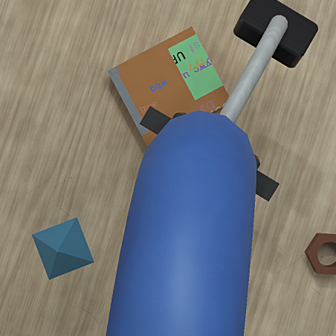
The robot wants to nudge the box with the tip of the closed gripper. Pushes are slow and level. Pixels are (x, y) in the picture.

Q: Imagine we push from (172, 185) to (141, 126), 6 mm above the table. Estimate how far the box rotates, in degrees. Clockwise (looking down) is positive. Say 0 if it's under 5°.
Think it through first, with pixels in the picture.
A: In the picture, it goes mostly up.
The center of mass is at (170, 87).
The push's line passes left of the center of mass.
Pushing up, left of the center of mass, turns it clockwise.
Answer: 22
